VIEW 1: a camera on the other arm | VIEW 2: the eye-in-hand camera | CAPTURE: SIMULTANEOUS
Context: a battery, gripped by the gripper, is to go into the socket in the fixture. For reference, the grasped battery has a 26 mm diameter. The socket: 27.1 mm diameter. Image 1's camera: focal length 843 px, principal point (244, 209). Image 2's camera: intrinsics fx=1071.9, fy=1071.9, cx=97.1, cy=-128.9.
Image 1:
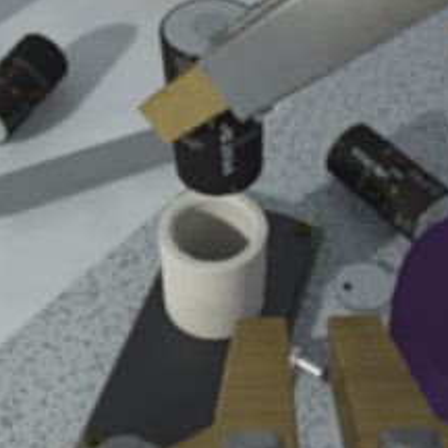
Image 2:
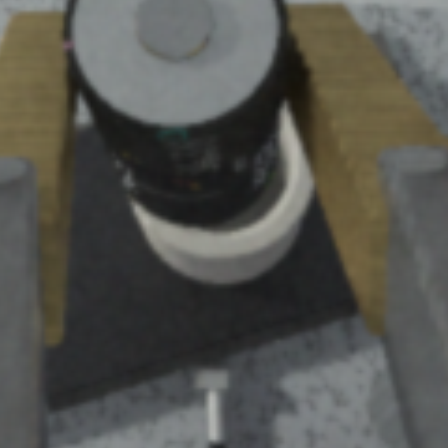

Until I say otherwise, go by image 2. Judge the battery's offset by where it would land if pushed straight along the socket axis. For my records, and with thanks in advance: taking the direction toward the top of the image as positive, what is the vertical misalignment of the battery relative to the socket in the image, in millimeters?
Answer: -5.4 mm
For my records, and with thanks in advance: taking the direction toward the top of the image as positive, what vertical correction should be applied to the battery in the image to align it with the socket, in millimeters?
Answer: +5.4 mm
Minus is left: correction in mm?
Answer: 3.7 mm
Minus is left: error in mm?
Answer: -3.7 mm
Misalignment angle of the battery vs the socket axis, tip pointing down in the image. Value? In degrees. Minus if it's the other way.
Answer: 2
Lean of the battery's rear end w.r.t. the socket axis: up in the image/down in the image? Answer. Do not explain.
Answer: Up
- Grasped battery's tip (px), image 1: (219, 165)
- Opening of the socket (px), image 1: (213, 226)
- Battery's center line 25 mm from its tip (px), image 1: (215, 101)
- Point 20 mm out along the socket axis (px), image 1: (212, 186)
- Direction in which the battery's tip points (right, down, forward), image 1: [0.03, 0.66, 0.75]
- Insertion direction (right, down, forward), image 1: [-0.02, 0.65, 0.76]
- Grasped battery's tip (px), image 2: (194, 141)
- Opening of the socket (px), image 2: (218, 156)
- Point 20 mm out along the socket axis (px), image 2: (217, 130)
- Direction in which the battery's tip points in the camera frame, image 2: [0.12, 0.49, 0.87]
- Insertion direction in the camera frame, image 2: [0.11, 0.45, 0.89]
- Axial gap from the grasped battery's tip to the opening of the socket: 36.2 mm
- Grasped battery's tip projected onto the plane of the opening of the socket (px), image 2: (199, 186)
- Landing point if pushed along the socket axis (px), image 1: (220, 241)
